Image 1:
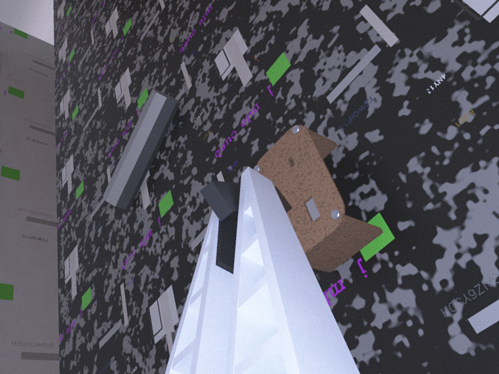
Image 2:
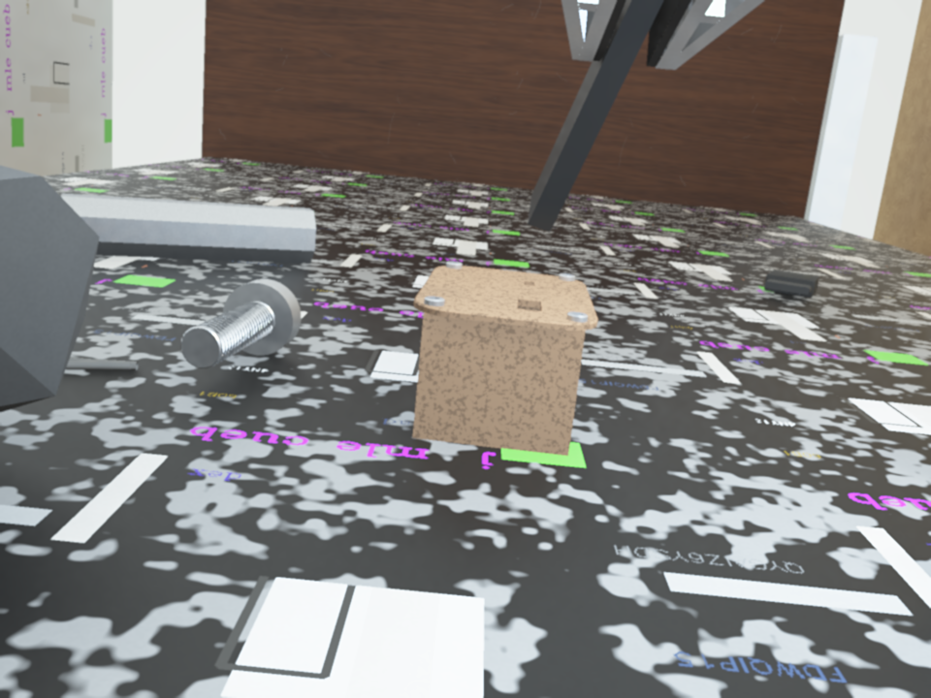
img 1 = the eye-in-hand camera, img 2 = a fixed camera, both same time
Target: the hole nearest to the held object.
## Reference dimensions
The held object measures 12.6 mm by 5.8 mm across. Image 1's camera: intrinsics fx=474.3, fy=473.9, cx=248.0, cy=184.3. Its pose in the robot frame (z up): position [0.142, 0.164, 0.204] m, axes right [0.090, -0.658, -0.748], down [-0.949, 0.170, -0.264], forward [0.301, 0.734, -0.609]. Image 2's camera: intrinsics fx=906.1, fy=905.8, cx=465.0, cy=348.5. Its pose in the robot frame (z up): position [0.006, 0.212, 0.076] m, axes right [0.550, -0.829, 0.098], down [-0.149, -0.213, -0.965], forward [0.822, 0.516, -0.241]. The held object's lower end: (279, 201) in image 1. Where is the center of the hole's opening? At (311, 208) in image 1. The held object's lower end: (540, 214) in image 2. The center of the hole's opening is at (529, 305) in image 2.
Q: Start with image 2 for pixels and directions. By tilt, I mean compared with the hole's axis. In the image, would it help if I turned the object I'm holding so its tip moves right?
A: Yes

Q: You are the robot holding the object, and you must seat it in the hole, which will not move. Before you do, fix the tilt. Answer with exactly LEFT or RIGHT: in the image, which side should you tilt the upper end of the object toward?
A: LEFT

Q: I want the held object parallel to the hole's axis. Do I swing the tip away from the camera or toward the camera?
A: Toward

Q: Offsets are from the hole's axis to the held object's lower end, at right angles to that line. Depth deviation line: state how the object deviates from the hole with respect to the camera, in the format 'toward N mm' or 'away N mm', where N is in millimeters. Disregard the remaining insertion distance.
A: toward 2.1 mm

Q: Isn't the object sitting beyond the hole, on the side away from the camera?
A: No

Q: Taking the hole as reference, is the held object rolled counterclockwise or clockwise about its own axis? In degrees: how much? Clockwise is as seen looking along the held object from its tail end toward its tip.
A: Counterclockwise, 3 degrees
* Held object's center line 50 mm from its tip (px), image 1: (240, 201)
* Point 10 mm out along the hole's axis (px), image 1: (297, 204)
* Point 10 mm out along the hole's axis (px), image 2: (534, 266)
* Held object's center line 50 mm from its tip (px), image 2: (627, 28)
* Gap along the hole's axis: 23.0 mm
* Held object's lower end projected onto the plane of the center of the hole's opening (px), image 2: (529, 306)
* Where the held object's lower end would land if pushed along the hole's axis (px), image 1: (312, 212)

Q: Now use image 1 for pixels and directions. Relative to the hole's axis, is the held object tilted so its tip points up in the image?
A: Yes

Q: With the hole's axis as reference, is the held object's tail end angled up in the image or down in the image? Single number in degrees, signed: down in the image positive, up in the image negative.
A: 5
